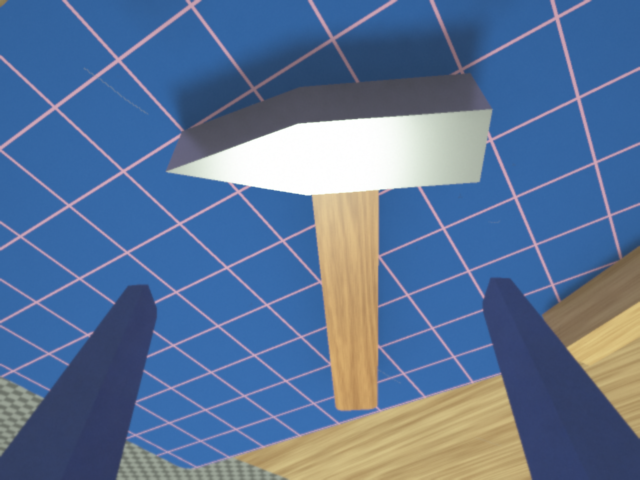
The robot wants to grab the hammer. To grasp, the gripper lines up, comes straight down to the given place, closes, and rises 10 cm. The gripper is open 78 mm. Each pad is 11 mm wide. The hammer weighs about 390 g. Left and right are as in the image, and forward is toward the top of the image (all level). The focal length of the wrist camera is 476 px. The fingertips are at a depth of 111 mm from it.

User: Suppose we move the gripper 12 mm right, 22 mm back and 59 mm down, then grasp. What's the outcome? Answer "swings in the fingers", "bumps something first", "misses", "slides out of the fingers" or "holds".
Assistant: holds
